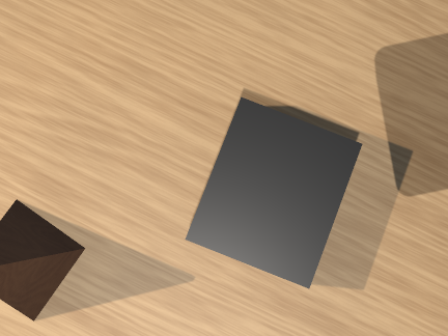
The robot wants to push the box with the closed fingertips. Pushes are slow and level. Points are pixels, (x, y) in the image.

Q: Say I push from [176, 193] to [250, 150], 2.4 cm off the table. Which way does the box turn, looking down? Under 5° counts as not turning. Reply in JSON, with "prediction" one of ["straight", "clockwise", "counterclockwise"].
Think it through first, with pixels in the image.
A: In the image, it goes mostly right.
The center of mass is at [272, 192].
The push's line passes above the center of mass.
Pushing right, above the center of mass, turns it clockwise.
Answer: {"prediction": "clockwise"}
